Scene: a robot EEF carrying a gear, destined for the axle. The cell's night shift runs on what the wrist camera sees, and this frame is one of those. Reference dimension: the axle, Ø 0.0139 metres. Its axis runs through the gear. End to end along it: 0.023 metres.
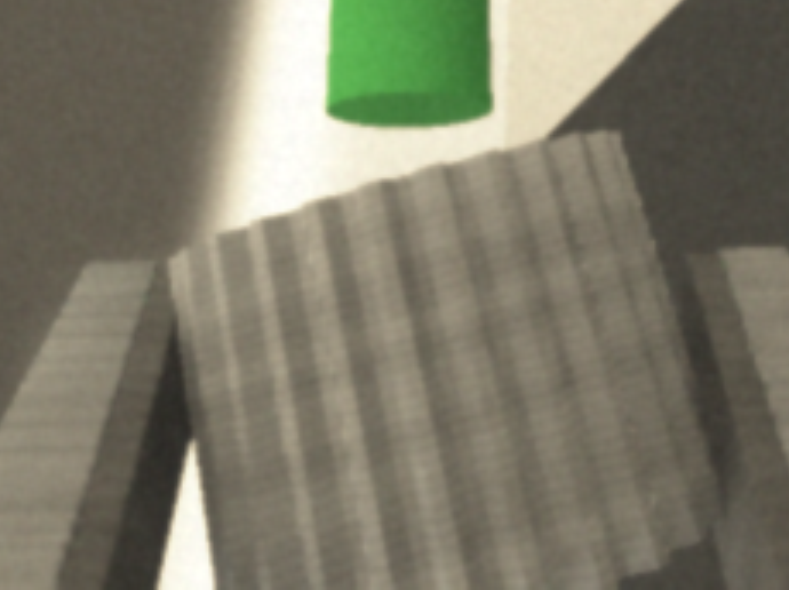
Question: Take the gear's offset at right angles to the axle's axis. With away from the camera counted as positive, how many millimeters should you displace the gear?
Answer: 5.9 mm
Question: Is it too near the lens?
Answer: Yes
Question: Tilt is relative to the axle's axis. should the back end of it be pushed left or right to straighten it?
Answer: left
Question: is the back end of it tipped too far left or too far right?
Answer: right
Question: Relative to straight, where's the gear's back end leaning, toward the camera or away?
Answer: It's leaning away from the camera.
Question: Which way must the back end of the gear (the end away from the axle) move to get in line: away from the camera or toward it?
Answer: Toward it
